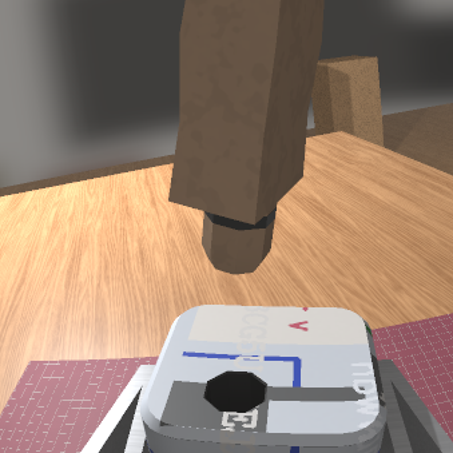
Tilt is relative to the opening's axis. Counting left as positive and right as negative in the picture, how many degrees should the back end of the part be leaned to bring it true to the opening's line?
7°

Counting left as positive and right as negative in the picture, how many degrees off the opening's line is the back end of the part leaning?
-7°

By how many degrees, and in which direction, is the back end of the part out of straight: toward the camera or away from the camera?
2°, toward the camera

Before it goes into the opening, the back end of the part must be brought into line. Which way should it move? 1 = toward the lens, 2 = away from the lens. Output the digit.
2

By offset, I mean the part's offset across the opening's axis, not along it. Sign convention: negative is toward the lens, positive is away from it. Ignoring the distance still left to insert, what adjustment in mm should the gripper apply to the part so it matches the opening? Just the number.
1.6
